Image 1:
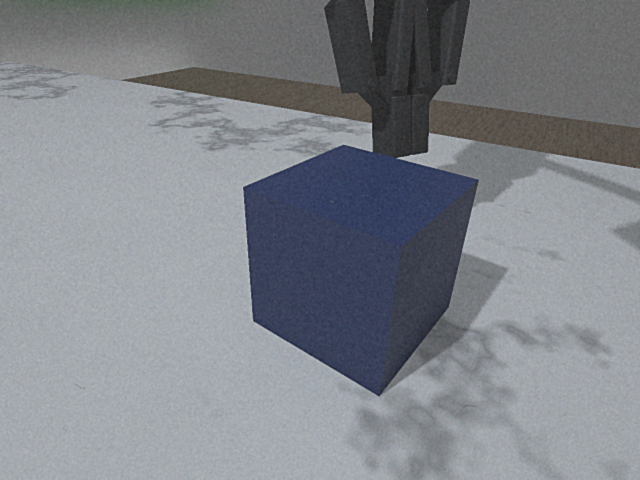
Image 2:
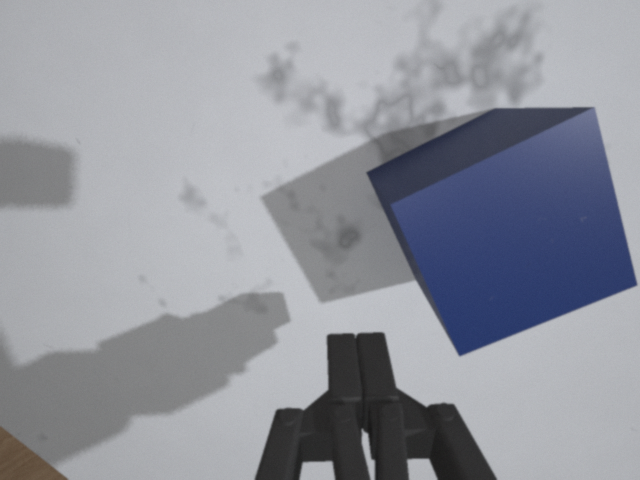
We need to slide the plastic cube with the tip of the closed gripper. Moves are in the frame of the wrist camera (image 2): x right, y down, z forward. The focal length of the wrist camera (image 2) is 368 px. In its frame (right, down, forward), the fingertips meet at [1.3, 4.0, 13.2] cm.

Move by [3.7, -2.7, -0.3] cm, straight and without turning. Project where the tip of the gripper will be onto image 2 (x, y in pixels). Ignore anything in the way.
[461, 274]

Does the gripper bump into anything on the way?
Yes.

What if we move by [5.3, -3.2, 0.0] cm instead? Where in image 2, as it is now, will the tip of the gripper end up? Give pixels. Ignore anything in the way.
[501, 260]

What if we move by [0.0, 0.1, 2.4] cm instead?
[349, 335]
